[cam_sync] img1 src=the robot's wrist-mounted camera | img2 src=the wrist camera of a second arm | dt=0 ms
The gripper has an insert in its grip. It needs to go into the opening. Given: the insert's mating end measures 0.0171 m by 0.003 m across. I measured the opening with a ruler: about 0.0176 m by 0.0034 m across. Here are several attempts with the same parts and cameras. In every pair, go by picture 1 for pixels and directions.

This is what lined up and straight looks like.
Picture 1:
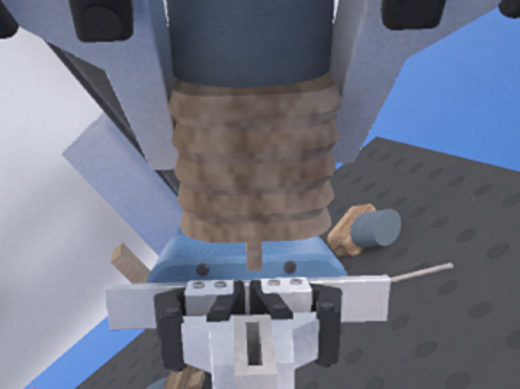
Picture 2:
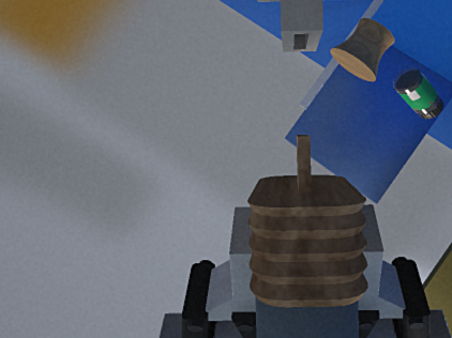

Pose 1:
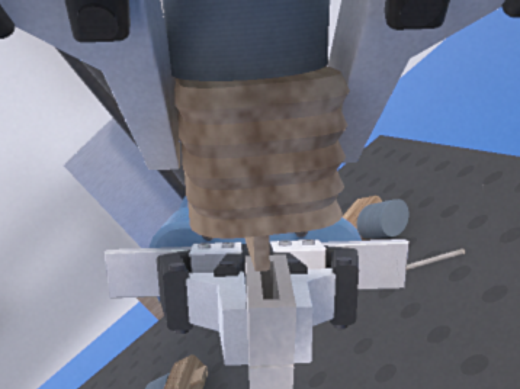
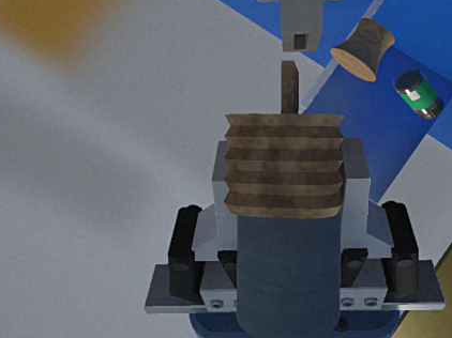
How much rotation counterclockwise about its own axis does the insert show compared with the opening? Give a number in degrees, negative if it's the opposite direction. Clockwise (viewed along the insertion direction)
5
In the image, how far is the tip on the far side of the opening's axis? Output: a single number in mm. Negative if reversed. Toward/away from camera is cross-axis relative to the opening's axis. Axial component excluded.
-0.3
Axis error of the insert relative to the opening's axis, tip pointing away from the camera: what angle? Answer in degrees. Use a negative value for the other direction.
-1
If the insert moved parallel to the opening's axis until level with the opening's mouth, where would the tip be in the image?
[256, 280]

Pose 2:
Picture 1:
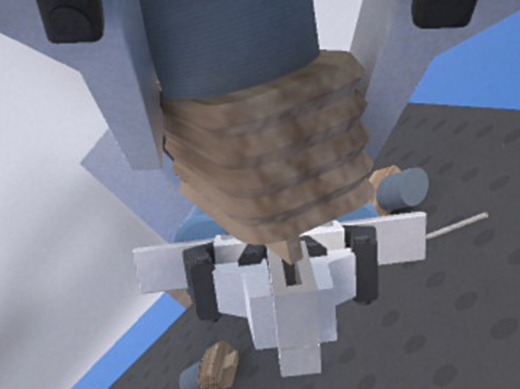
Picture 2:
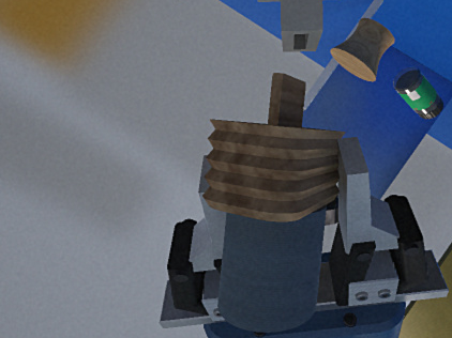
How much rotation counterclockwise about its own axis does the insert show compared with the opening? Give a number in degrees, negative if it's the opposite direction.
23
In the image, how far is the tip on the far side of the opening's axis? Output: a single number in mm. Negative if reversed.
-6.6
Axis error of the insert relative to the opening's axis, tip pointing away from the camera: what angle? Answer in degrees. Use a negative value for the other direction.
1
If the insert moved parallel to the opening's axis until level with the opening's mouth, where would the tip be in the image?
[280, 281]

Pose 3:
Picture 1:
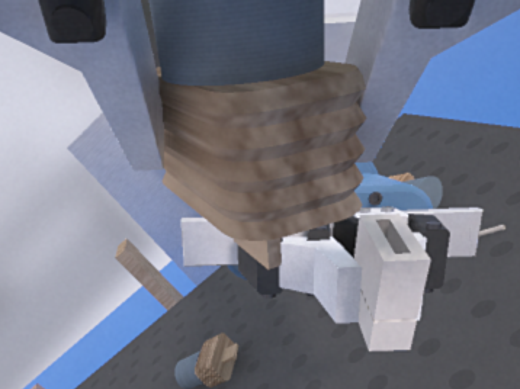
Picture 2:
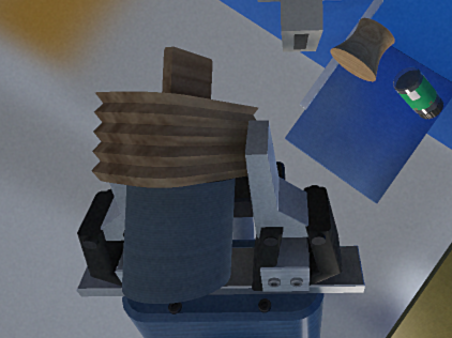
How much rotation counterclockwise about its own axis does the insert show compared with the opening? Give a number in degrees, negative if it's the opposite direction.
24
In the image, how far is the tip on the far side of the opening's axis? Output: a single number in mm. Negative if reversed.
-13.0
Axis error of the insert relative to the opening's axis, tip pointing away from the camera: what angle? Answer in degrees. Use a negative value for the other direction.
0
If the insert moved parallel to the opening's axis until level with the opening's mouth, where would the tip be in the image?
[256, 255]

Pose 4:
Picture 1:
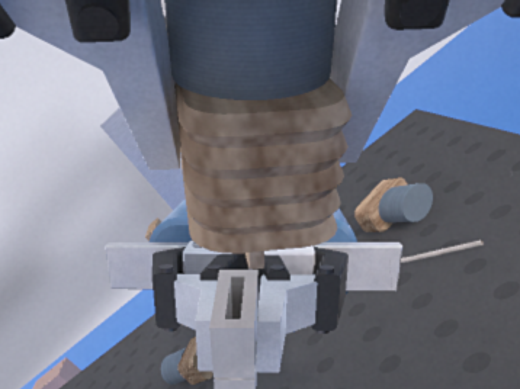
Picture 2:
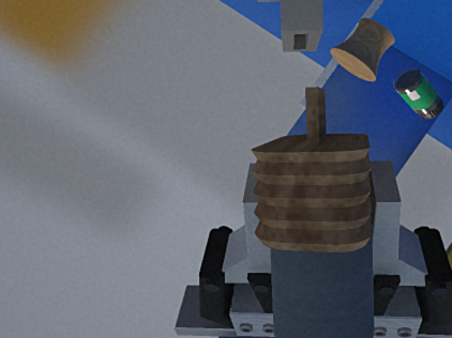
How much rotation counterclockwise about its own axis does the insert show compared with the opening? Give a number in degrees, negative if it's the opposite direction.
11
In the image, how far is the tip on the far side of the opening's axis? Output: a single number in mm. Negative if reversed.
0.5
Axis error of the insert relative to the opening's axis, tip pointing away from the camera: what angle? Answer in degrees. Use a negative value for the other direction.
3
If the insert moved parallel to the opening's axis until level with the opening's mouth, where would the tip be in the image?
[251, 294]

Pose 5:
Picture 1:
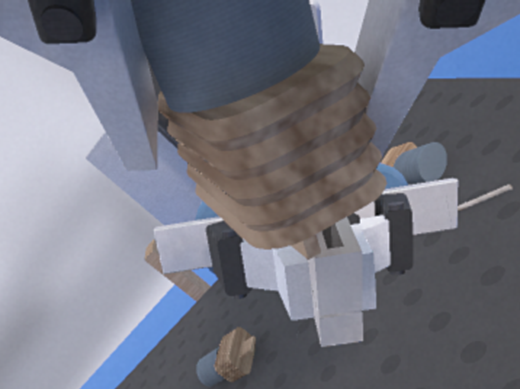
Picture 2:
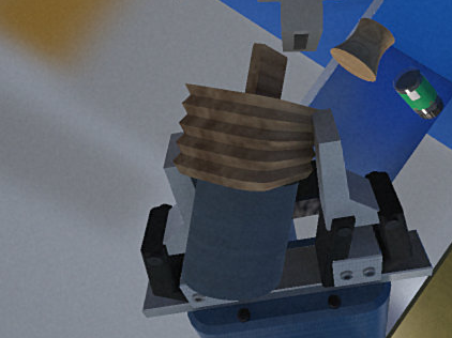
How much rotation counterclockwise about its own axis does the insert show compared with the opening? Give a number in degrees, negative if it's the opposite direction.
20
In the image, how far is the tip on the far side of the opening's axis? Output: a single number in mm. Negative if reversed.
-6.1
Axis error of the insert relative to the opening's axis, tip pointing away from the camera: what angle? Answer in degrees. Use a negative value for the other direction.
3
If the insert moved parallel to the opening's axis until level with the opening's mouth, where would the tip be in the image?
[296, 245]
